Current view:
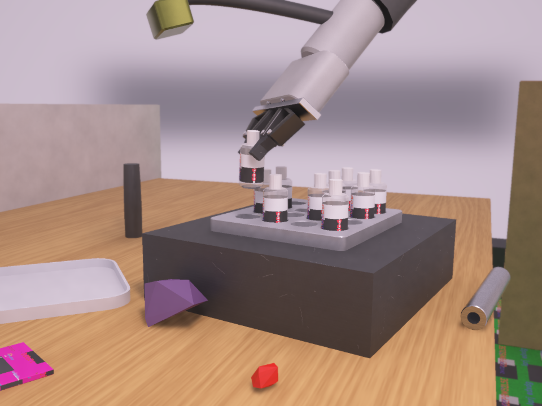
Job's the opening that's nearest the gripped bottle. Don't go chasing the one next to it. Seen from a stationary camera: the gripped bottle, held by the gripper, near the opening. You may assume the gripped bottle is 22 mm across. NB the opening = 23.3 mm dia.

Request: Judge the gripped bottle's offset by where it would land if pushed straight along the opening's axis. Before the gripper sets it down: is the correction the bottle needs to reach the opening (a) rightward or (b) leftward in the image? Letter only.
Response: b
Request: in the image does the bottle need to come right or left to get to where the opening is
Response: left
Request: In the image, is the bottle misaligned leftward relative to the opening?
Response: No
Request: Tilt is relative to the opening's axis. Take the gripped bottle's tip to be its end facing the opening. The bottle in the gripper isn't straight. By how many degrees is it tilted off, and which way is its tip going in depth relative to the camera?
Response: 5°, tip away from the camera
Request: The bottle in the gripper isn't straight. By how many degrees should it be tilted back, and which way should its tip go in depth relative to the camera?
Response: 5°, tip toward the camera
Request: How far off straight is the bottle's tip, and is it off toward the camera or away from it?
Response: 5°, away from the camera
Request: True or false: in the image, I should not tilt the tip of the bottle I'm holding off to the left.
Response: True
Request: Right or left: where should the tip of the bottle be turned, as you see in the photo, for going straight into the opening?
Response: right
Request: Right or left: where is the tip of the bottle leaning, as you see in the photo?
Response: left
